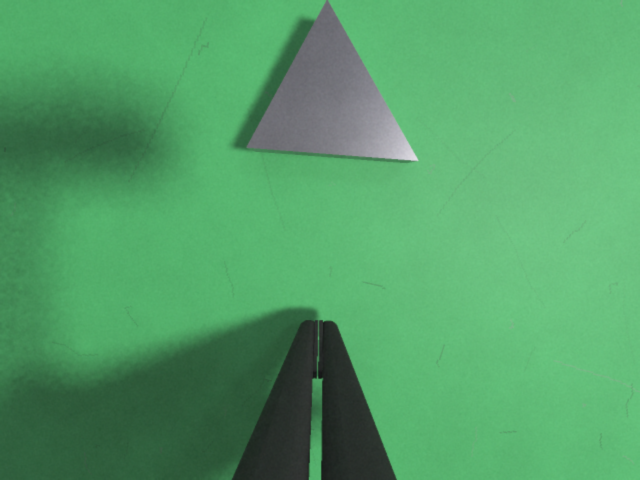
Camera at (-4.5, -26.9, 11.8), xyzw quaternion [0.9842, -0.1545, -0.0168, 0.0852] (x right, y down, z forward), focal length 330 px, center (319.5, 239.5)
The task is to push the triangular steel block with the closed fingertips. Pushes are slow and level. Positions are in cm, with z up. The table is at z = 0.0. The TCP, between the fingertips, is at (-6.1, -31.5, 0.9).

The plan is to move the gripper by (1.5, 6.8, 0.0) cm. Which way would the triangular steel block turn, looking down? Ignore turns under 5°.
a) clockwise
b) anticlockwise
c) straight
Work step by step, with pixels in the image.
The push goes from (318, 323) to (297, 116).
In the image, it goes mostly up.
The center of mass is at (330, 109).
The push's line passes left of the center of mass.
Pushing up, left of the center of mass, turns it clockwise.
Answer: a
